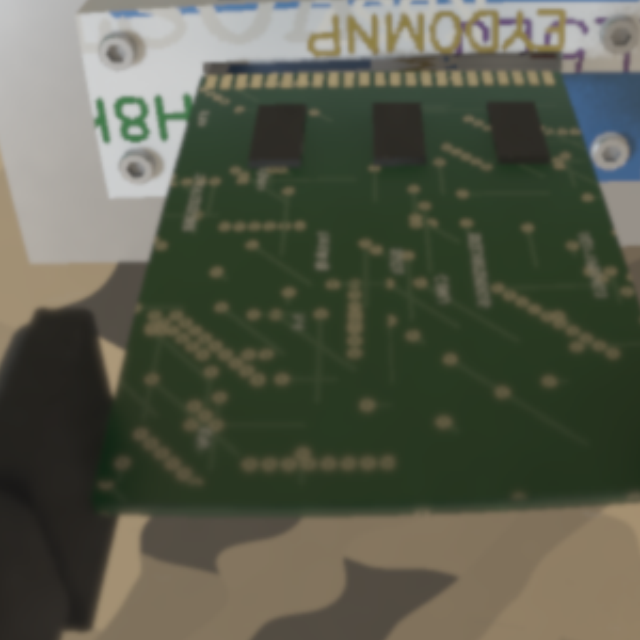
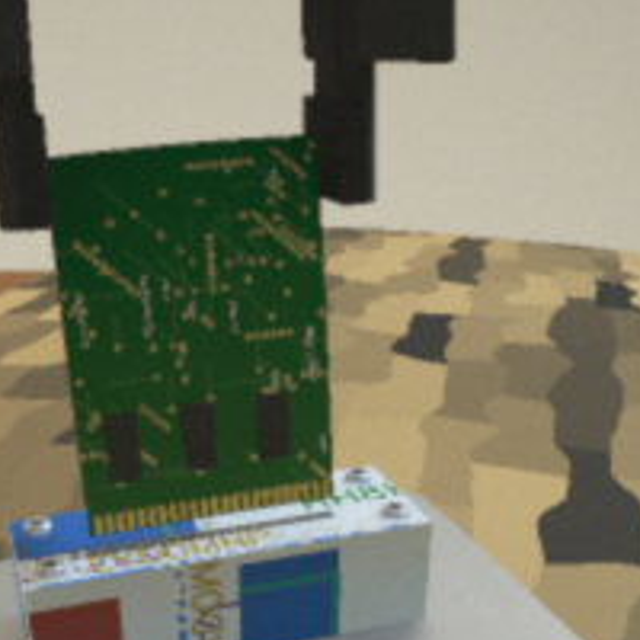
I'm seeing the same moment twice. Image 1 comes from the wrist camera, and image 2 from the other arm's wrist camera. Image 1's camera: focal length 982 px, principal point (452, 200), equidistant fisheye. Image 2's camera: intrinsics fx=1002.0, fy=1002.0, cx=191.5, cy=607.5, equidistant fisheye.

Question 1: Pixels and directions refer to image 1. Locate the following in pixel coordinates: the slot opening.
(382, 65)
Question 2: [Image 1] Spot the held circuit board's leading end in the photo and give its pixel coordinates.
(381, 76)
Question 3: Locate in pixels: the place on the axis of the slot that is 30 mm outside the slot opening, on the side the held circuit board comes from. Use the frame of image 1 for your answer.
(380, 176)
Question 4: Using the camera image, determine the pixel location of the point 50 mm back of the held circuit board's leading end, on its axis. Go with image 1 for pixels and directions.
(388, 342)
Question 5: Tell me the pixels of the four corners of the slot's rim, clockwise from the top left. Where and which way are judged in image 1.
(201, 62), (563, 51), (561, 71), (204, 82)
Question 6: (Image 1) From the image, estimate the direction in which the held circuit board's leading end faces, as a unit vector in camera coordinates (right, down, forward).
[-0.07, -0.58, 0.81]
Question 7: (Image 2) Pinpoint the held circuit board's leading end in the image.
(213, 515)
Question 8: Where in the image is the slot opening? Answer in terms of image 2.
(214, 533)
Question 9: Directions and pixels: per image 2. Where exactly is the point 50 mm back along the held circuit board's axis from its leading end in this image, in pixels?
(191, 249)
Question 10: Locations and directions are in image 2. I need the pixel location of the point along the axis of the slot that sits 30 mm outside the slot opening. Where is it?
(207, 382)
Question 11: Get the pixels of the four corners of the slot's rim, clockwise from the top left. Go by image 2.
(85, 551), (330, 510), (336, 516), (88, 558)
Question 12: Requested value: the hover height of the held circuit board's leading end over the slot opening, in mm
4 mm
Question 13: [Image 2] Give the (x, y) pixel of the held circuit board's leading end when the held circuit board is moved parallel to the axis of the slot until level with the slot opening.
(214, 533)
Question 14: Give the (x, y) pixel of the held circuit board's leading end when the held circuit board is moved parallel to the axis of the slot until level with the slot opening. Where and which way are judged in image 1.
(381, 65)
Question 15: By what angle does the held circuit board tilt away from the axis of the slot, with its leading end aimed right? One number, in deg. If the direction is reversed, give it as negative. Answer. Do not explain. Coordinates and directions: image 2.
+2.1
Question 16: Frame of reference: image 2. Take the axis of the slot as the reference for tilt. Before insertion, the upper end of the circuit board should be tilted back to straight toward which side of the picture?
Right
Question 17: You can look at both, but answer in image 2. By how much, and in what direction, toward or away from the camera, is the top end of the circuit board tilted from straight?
3.9° away from the camera
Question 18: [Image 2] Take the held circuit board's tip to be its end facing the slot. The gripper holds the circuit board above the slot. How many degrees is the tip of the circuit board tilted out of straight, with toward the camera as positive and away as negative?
+3.9°
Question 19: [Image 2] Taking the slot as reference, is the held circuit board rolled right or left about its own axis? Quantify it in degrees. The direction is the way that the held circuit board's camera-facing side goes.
Left, 1.8°
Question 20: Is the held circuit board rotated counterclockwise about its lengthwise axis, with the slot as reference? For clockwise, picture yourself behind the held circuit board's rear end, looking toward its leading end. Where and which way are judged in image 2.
No
